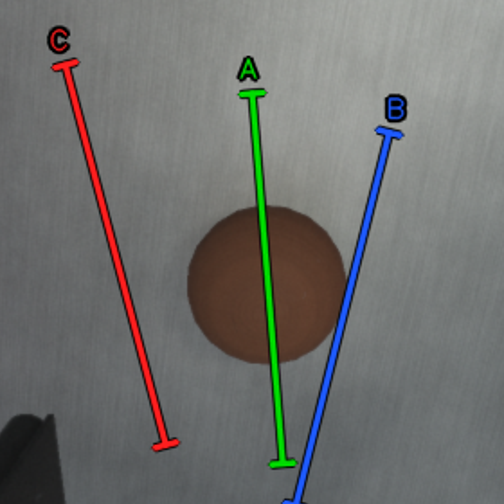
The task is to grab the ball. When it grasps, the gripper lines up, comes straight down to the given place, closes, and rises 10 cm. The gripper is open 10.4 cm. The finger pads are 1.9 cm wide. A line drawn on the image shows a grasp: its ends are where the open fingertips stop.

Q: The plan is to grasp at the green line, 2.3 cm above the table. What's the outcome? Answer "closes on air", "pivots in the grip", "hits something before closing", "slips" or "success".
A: success
